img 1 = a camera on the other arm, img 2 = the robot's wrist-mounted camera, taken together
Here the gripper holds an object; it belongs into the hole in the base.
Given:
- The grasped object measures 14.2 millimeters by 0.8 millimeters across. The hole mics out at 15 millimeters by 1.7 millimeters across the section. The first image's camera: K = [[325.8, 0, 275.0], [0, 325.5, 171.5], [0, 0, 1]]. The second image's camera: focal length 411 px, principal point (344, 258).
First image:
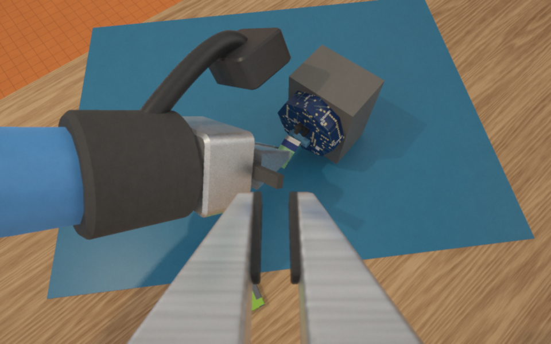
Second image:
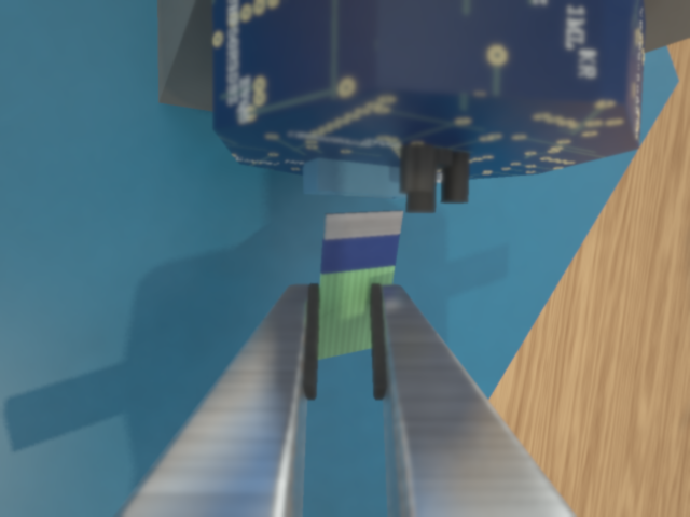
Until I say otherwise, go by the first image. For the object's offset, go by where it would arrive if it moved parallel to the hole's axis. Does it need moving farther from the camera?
Yes.
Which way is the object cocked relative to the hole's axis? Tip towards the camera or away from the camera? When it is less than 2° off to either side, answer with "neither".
towards
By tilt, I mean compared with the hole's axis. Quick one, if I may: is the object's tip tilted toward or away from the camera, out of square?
Toward
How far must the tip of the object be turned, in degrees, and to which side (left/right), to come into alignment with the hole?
10.7 degrees, right
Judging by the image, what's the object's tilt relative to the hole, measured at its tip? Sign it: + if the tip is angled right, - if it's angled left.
-10.7°
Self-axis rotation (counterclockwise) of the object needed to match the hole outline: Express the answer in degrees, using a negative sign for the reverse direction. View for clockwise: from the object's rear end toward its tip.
-2.2
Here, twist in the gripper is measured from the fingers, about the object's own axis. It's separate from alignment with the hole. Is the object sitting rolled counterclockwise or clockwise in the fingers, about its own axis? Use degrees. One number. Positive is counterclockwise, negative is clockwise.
-26.4
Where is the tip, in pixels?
(293, 138)
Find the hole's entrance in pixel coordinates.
(297, 140)
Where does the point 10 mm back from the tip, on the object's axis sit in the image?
(287, 148)
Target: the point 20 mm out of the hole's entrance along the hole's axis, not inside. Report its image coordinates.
(283, 155)
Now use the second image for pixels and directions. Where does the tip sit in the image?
(365, 212)
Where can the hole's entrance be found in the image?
(360, 195)
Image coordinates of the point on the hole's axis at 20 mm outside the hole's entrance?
(358, 309)
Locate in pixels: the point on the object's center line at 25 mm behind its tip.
(351, 344)
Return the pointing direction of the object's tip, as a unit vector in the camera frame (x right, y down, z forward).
[0.09, -0.93, -0.36]
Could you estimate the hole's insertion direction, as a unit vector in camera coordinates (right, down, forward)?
[0.01, -1.00, -0.05]
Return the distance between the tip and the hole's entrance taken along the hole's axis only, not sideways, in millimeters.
3.2 mm
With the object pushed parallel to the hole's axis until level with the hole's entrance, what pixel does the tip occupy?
(365, 192)
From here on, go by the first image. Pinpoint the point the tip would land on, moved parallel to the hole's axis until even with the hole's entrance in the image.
(296, 136)
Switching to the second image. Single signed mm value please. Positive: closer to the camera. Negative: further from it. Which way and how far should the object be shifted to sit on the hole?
-5.3
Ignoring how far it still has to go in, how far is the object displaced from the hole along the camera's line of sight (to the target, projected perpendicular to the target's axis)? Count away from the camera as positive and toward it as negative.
-5.3 mm
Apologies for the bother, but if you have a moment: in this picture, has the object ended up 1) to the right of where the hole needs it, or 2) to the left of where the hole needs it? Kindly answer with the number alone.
1
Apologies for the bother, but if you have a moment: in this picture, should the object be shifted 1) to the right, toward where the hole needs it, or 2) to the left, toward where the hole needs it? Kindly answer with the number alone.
2
